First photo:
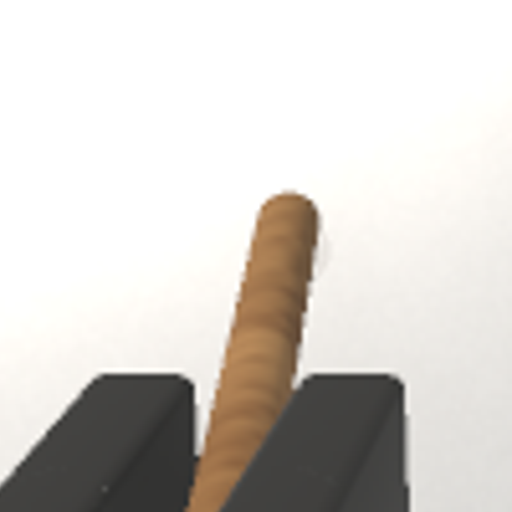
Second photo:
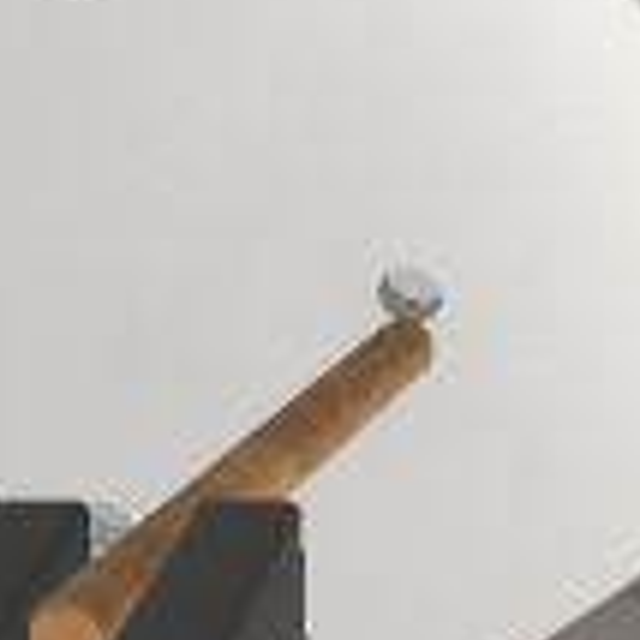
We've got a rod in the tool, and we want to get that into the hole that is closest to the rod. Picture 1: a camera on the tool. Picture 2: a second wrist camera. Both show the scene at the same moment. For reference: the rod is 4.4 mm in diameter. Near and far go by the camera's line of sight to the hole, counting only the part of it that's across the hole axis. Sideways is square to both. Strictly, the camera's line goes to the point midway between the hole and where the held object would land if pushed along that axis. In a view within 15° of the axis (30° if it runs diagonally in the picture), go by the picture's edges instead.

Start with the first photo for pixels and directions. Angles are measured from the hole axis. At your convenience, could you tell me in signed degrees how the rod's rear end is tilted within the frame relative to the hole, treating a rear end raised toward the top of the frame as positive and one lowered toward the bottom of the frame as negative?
-16°

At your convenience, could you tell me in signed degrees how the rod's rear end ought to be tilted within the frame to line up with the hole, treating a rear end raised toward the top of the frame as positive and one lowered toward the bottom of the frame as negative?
+16°

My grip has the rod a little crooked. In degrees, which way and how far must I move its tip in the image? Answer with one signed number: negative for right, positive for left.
-6°

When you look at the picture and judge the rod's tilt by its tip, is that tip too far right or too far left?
The tip is too far left.

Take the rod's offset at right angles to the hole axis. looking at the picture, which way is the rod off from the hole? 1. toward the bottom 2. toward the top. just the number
2

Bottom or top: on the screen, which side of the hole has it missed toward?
top

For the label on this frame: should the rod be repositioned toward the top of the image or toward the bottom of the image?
Bottom
